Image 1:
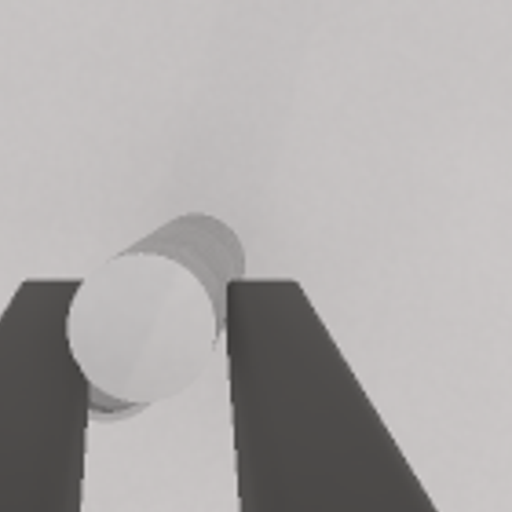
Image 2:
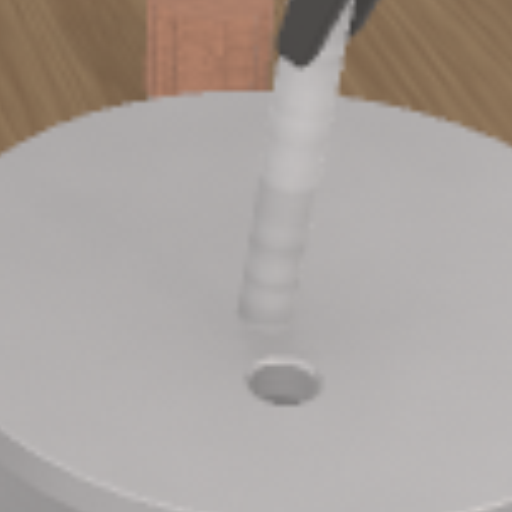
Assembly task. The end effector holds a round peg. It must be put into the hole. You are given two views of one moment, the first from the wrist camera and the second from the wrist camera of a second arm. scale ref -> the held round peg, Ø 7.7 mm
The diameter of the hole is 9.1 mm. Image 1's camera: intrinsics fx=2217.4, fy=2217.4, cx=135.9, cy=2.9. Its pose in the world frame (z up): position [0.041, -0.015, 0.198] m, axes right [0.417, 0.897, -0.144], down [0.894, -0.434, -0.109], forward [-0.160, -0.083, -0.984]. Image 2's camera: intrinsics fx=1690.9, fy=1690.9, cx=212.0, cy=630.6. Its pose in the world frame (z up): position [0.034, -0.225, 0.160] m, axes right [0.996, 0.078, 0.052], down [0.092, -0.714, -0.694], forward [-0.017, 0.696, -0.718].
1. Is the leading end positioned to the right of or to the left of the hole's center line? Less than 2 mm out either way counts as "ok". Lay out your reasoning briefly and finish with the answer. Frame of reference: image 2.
Leading end at [264, 315], hole at [283, 380]
Gap along the axis ≈ 3.1 mm
Pushed straight in, it lands at [262, 334]
Its miss has a component of 25.1 px left
Scale that way ≈ 7.42 px/mm
Offset = 25.1 / 7.42 = 3.4 mm
So: Left

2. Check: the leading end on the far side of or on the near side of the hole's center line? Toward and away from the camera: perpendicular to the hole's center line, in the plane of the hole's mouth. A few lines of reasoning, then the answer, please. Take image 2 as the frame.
Leading end at [264, 315], hole at [283, 380]
Gap along the axis ≈ 3.1 mm
Pushed straight in, it lands at [262, 334]
Its miss has a component of 44.4 px to the far side
Scale that way ≈ 4.48 px/mm
Offset = 44.4 / 4.48 = 9.9 mm
So: Far side

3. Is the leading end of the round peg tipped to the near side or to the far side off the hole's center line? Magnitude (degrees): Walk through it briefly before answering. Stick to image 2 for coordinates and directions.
Leading end at [264, 315]
30 mm back along its center line: [301, 110]
If it were straight, that would be at [282, 113]
The difference has a component of 5.1 px to the far side
At about 4.09 px/mm, that's 5.1 / 4.09 = 1.2 mm
Its rear end leans asin(1.2 / 30) = 2° that way, so its leading end points to the near side
So: Near side, 2°

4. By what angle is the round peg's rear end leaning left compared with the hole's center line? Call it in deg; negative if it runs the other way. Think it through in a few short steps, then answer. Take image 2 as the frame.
Leading end at [264, 315]
30 mm back along its center line: [301, 110]
If it were straight, that would be at [282, 113]
The difference has a component of 18.2 px right
At about 8.13 px/mm, that's 18.2 / 8.13 = 2.2 mm
Its rear end leans asin(2.2 / 30) = 4° that way, so its leading end points left
So: -4
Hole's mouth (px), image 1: [105, 354]
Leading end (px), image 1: [195, 263]
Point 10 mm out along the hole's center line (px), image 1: [84, 361]
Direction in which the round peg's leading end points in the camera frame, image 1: [0.07, 0.06, 1.00]
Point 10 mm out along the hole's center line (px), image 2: [290, 318]
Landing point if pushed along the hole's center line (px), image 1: [200, 263]

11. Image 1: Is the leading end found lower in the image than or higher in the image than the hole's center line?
Higher

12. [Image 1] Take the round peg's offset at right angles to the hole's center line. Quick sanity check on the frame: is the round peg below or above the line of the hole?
Above
